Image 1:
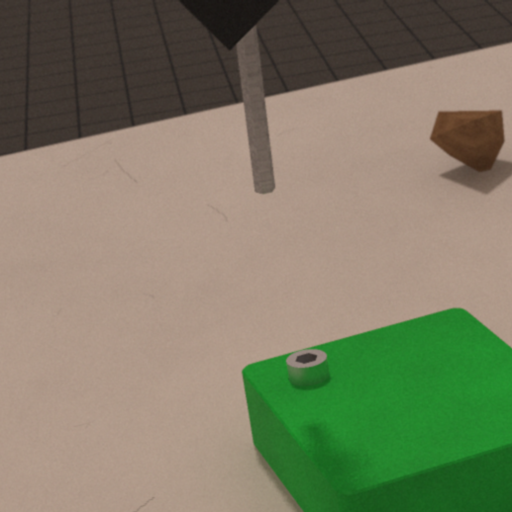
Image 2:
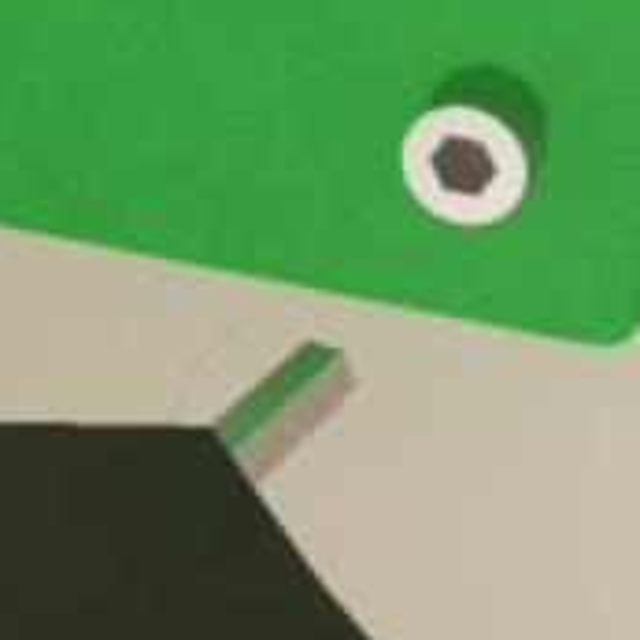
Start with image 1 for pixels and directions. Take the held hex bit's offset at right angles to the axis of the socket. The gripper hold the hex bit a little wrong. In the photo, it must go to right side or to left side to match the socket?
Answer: Right side
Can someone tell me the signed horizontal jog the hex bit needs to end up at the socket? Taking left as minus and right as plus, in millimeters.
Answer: +3.1 mm
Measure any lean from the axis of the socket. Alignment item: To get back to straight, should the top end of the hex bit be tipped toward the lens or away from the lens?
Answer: The top end should be tipped 2° away from the lens.
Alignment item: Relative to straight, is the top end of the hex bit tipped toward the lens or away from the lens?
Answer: The top end is tipped 2° toward the lens.
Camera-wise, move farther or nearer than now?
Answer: Farther
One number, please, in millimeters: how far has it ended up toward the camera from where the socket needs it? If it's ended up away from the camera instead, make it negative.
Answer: +1.0 mm
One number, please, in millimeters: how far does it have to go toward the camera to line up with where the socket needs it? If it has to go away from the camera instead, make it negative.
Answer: -1.0 mm
